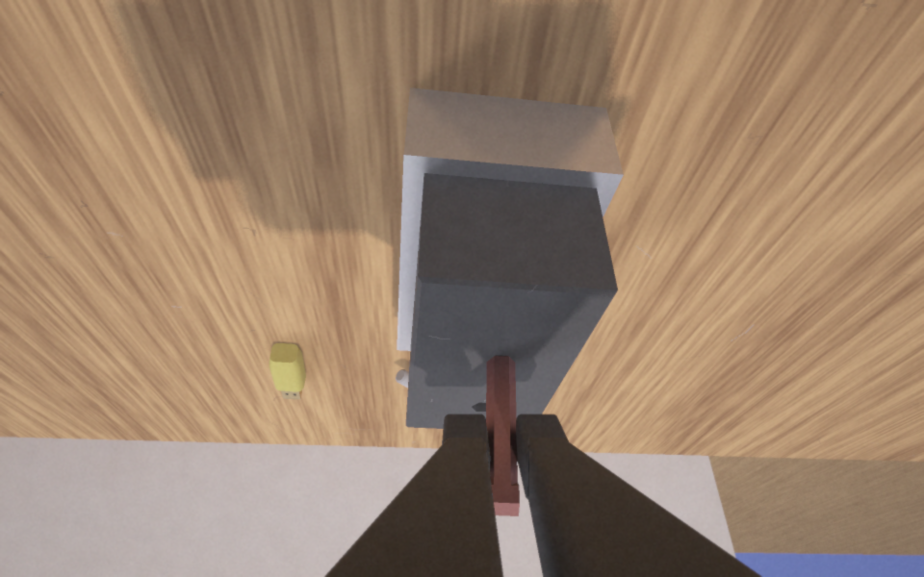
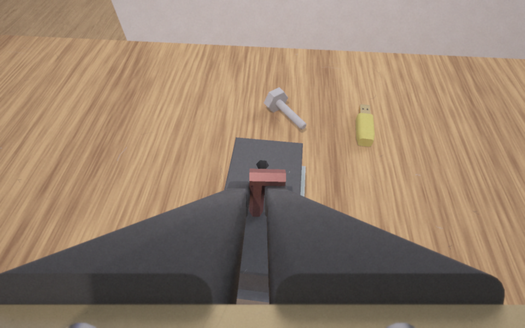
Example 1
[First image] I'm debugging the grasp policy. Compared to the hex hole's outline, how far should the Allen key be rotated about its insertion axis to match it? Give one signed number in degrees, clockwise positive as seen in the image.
6.7°

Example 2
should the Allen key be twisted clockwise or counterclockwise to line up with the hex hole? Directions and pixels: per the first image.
clockwise

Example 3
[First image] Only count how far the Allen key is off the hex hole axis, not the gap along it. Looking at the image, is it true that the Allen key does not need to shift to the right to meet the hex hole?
Yes

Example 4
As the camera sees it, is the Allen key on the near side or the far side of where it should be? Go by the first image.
the near side

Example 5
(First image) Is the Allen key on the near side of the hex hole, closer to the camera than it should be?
Yes

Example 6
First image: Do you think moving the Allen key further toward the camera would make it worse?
Yes

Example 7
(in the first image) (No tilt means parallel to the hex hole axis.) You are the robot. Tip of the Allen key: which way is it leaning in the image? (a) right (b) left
a

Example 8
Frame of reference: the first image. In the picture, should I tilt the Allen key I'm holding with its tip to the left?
Yes

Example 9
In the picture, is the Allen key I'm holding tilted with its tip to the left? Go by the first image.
No
